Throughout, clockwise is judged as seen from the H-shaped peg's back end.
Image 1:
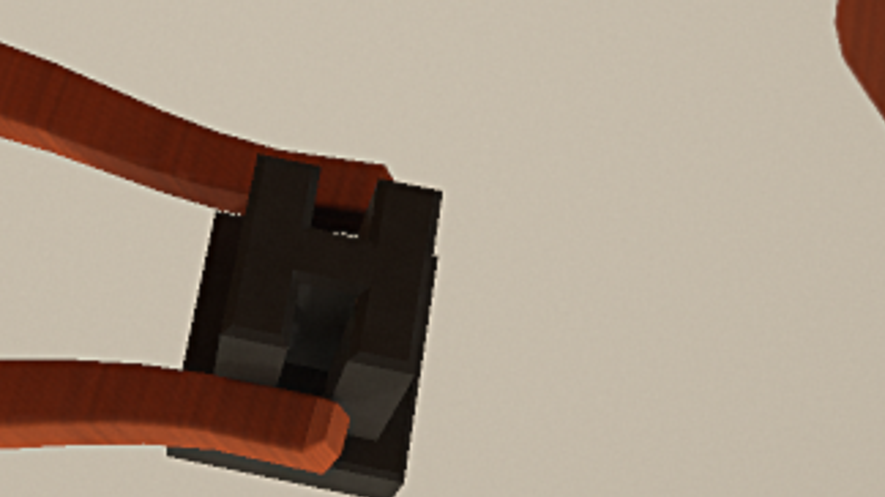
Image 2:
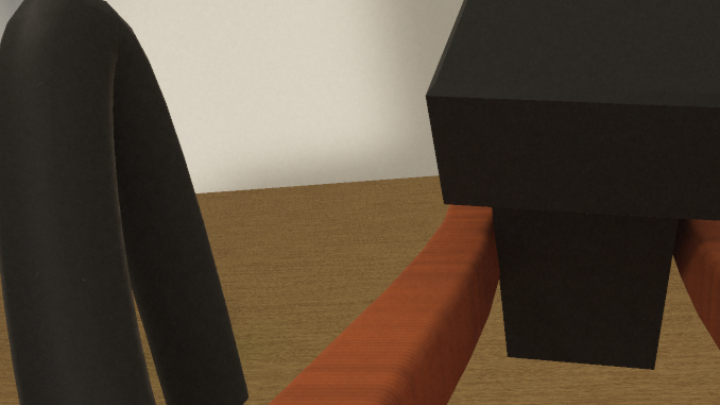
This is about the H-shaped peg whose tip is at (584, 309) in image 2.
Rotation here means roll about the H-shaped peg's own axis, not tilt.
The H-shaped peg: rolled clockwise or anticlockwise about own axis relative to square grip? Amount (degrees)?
clockwise, 6°

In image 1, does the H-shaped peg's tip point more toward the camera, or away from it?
toward
